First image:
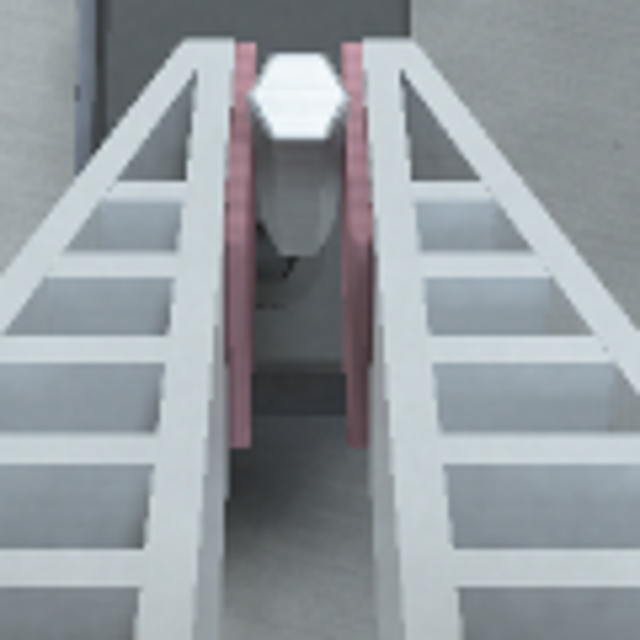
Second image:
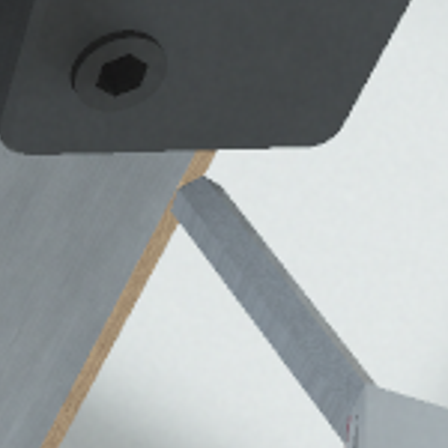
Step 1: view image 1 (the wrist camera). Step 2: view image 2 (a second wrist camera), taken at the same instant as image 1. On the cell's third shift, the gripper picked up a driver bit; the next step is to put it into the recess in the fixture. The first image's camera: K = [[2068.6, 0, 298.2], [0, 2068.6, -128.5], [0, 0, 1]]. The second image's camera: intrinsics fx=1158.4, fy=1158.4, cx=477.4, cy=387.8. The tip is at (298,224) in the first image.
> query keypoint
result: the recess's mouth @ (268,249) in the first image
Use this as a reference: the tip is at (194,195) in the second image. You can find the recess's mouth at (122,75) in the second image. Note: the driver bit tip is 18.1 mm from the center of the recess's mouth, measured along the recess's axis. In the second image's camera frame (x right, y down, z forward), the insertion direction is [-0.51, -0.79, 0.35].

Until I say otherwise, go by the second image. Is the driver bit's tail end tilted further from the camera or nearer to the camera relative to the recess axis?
Nearer

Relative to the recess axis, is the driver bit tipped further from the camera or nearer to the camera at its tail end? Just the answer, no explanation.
Nearer

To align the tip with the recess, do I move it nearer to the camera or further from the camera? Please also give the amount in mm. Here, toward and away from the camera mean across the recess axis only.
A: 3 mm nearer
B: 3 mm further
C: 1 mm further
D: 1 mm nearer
D

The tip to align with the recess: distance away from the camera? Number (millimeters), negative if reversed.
-1
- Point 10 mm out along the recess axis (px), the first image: (279,242)
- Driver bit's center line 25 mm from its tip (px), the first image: (298,185)
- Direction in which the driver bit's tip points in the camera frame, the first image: [0.00, 0.29, 0.96]
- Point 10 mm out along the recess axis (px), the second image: (157,137)
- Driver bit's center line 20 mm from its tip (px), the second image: (288,319)
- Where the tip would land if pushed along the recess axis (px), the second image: (128,81)
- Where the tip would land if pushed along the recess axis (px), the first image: (278,239)

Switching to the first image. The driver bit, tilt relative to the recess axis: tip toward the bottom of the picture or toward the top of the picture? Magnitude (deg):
2° down

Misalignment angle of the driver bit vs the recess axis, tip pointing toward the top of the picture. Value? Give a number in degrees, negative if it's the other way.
-2
